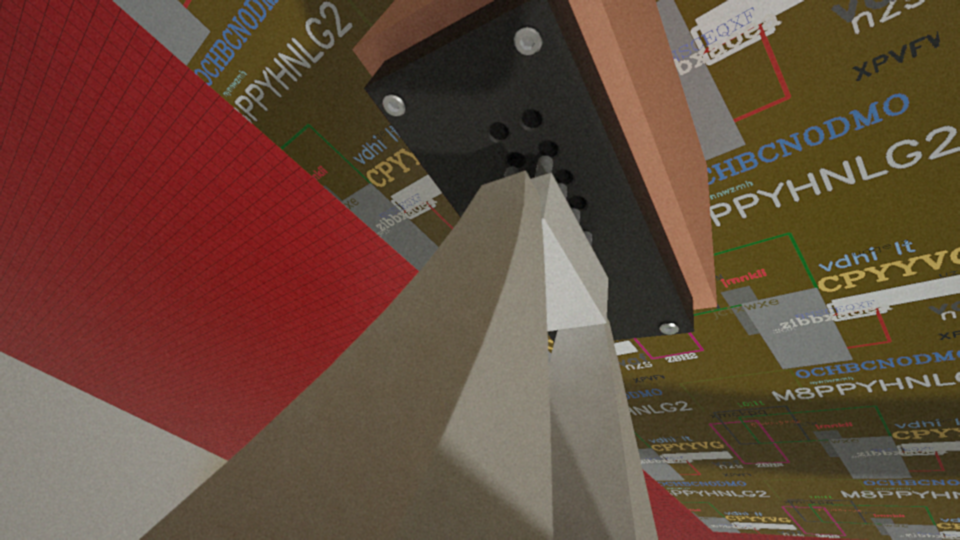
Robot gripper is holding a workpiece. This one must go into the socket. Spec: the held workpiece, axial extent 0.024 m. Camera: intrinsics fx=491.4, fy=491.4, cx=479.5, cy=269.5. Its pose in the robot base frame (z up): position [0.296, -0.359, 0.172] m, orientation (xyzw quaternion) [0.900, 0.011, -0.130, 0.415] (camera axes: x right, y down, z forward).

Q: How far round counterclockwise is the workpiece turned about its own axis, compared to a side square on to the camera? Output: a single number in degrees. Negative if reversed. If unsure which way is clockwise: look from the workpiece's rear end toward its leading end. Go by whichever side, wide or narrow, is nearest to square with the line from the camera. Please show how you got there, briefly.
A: Across its leading end, its midline runs from (529, 211) to (572, 199)
Square to the camera, that would run from (527, 202) to (573, 208)
So it's rolled about 30° counterclockwise
Answer: 30

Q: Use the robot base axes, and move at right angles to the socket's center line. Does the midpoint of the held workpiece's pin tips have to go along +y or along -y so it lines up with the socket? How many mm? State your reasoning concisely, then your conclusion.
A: Move right ≈ -4.4 mm, along [0.98, -0.18, 0.00]
Move farther from the camera ≈ -7.7 mm, along [-0.18, -0.98, 0.00]
y: -4.4 × -0.18 + -7.7 × -0.98 = 8.3 mm
Answer: 8.3 mm +y

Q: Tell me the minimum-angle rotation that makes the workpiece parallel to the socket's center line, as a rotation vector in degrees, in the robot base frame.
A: [-1, -3, 0]

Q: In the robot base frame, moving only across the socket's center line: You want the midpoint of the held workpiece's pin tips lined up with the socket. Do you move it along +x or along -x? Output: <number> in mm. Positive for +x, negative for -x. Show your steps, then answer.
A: Move right ≈ -4.4 mm, along [0.98, -0.18, 0.00]
Move farther from the camera ≈ -7.7 mm, along [-0.18, -0.98, 0.00]
x: -4.4 × 0.98 + -7.7 × -0.18 = -2.9 mm
Answer: -2.9

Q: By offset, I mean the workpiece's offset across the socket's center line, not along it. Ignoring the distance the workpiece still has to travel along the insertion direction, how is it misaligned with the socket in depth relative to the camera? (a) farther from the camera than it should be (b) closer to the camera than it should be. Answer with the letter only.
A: a

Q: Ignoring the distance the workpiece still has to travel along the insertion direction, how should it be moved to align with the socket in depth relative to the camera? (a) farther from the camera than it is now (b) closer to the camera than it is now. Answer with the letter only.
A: b

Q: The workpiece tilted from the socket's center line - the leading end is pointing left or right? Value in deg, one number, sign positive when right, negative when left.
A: -3

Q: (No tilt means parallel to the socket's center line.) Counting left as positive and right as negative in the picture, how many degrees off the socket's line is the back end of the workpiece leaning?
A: -3°

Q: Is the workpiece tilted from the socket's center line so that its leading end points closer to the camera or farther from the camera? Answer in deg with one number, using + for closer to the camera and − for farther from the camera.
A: 1

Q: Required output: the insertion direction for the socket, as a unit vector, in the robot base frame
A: [0.00, 0.00, -1.00]

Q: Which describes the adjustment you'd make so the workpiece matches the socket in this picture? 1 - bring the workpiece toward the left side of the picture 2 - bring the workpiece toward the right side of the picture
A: 1

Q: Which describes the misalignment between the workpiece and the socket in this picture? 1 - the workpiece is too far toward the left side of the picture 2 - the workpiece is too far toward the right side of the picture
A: 2

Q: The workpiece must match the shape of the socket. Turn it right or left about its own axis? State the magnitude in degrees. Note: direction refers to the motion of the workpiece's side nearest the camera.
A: 2 degrees left

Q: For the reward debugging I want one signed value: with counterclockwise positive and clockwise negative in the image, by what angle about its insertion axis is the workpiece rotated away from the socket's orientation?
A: -2°
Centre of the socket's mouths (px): (539, 170)
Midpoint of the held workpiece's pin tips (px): (550, 205)
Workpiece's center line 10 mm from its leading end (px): (546, 236)
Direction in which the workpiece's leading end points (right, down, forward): [0.19, -0.76, 0.62]
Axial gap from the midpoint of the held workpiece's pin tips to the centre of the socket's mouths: 2.1 mm
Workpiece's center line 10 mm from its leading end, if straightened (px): (543, 235)
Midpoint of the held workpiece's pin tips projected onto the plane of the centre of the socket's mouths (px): (552, 199)
